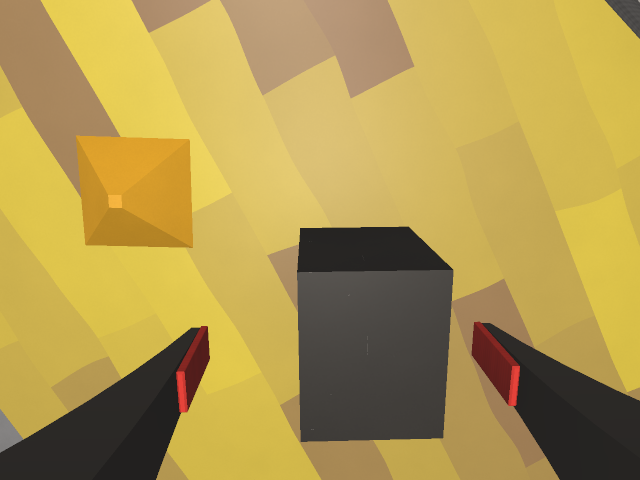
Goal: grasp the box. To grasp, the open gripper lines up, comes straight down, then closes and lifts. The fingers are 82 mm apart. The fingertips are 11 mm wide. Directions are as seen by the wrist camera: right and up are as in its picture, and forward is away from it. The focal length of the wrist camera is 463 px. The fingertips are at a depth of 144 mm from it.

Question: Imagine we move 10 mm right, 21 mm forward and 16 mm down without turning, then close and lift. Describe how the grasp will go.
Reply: The fingers miss it, and close on air.
